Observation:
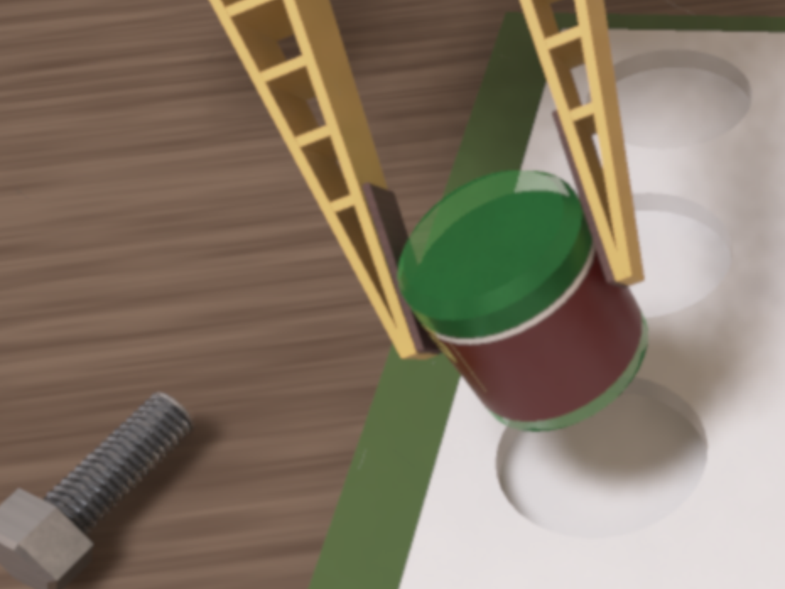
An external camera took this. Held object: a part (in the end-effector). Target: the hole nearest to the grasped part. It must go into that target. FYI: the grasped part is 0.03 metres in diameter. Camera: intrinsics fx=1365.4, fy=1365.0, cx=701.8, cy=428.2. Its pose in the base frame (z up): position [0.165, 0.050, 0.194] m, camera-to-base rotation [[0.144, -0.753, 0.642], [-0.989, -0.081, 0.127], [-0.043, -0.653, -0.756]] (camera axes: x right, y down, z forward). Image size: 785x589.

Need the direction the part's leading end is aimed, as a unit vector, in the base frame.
[0.09, -0.28, -0.96]

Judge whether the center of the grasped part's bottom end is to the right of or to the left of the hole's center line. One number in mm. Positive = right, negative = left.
-3.3

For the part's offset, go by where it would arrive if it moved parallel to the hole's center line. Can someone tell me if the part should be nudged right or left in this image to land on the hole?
It should be nudged right.

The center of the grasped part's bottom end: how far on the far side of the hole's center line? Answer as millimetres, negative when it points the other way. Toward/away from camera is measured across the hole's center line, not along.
3.5

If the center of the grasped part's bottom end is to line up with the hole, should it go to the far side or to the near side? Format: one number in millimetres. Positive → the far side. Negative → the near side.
-3.5

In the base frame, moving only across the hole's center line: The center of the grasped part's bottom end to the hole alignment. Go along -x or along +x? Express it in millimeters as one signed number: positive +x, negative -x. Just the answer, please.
-2.3

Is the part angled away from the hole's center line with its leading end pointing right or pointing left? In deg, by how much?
17° right

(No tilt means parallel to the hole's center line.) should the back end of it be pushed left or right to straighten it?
right

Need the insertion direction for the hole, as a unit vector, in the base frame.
[0.00, 0.00, -1.00]

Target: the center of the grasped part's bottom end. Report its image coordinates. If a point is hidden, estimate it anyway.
x=567, y=364

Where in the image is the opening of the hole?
x=601, y=452

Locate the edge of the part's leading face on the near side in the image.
x=576, y=422

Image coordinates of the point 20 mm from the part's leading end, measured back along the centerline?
x=515, y=284

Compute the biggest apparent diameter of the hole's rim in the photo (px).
213

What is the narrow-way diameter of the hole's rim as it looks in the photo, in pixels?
161

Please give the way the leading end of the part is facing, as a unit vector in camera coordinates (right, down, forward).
[0.33, 0.58, 0.75]

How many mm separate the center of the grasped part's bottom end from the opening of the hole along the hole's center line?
19.3 mm

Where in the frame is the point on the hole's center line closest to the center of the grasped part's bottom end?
x=589, y=376

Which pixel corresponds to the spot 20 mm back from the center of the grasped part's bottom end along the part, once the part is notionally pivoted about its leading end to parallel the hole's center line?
x=552, y=275

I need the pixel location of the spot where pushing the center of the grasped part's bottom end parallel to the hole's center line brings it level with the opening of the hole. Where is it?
x=580, y=440

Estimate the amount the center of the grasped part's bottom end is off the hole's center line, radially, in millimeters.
4.8
